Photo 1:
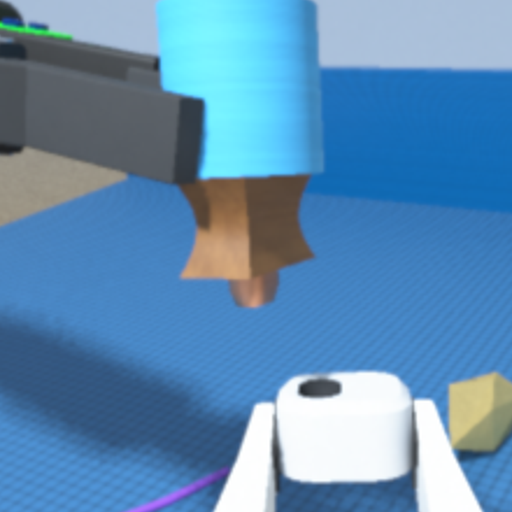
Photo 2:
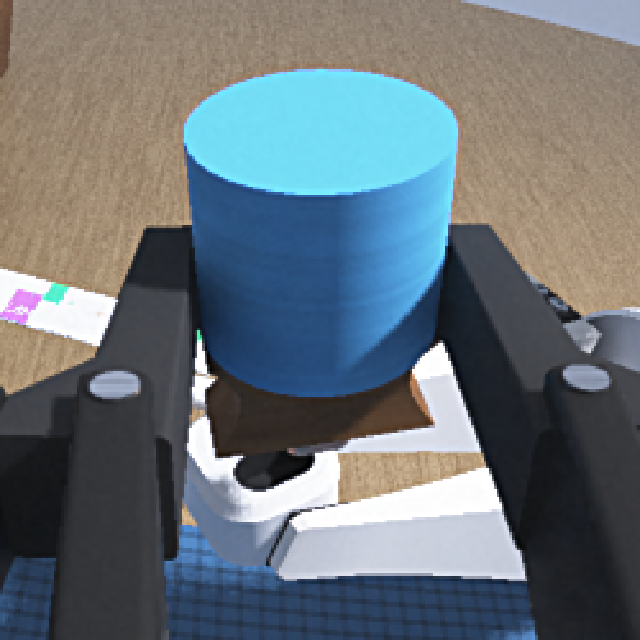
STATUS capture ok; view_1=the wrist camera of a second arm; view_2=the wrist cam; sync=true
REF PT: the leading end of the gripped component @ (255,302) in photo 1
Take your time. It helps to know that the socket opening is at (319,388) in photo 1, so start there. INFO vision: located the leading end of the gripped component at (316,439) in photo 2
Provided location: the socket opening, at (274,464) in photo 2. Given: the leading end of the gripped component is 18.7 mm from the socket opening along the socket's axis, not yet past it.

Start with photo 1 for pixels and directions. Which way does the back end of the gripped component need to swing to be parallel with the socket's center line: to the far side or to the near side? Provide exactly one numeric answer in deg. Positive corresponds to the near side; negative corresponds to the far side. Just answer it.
0.2
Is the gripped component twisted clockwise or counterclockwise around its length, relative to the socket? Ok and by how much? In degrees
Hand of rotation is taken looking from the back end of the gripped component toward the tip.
19.4° clockwise
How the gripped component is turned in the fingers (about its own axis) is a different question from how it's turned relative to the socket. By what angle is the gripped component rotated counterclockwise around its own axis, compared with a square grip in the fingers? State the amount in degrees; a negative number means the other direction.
8.9
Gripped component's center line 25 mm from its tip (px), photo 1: (248,178)
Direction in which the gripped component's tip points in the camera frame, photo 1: [0.04, 0.97, 0.22]
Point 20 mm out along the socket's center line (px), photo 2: (272,387)
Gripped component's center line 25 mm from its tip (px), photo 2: (319,322)
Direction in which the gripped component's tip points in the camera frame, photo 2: [0.07, 0.75, 0.65]
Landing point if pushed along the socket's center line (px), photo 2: (314,510)
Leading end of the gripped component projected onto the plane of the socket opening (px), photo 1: (259,390)
